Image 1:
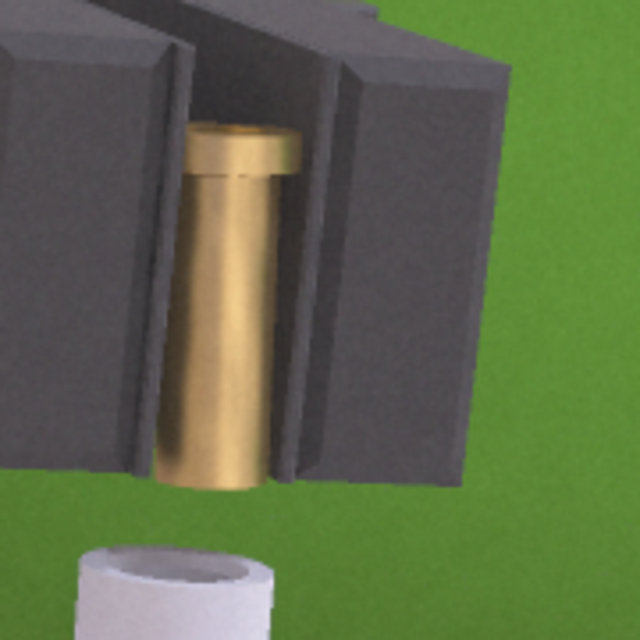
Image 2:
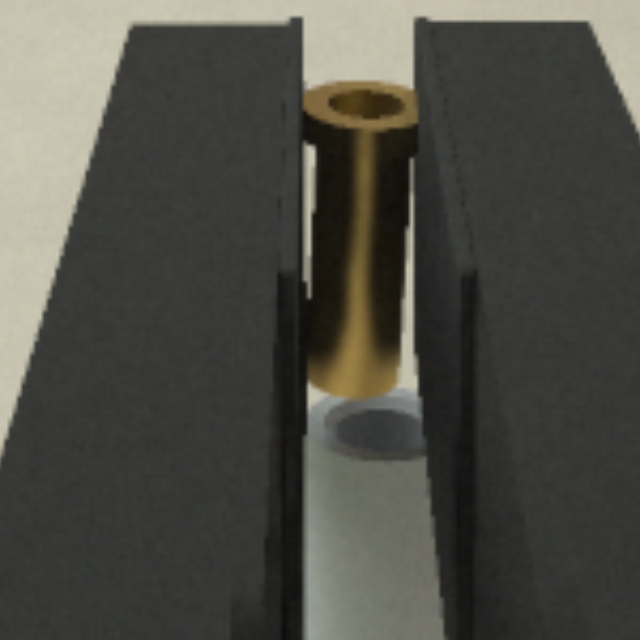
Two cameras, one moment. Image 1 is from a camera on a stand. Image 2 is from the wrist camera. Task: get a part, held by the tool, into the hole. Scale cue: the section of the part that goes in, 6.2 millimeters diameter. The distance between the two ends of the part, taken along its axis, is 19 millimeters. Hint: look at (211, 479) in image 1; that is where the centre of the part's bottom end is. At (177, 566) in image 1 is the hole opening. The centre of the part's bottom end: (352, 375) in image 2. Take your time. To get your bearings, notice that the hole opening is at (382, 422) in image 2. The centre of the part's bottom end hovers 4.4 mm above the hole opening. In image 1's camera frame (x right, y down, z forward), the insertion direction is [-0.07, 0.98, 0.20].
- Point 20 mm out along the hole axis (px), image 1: (208, 194)
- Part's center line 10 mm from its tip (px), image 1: (218, 294)
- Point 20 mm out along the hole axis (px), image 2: (387, 137)
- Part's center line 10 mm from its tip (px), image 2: (359, 233)
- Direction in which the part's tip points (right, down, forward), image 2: [-0.04, 0.96, 0.26]
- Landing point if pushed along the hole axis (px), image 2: (351, 436)
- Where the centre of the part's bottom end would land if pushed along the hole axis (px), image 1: (204, 559)

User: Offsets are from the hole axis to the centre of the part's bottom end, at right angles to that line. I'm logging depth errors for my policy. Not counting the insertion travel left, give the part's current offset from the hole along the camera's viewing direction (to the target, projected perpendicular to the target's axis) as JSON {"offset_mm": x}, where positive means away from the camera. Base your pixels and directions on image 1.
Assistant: {"offset_mm": 2.5}

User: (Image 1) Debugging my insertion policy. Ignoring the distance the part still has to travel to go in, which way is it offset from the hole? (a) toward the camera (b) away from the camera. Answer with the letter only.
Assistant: b
